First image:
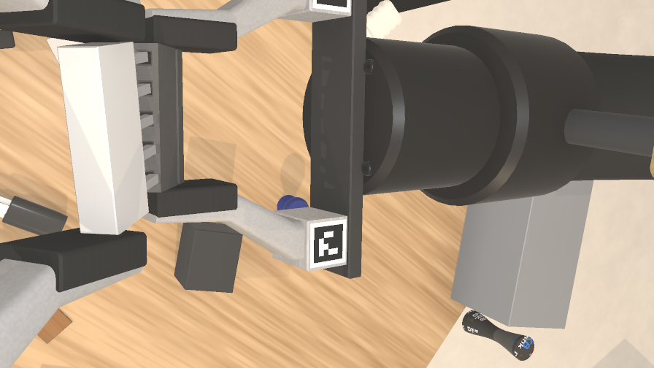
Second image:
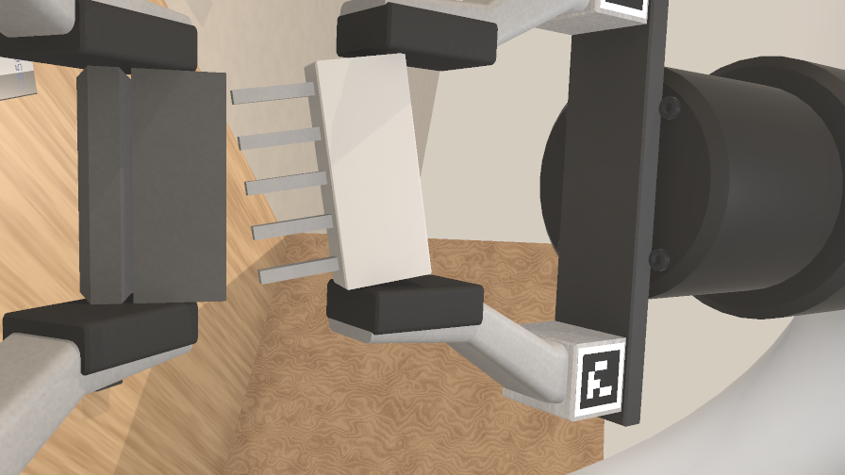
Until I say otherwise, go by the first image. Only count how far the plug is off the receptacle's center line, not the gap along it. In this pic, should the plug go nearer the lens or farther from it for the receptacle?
Farther
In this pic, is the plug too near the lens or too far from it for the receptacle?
Too near
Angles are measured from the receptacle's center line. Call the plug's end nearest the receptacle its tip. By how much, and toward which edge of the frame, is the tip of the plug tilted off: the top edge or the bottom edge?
8° toward the top edge
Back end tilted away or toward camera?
away
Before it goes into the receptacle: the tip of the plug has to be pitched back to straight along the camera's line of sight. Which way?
Away from the lens
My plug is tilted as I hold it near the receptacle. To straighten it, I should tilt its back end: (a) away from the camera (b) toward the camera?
b
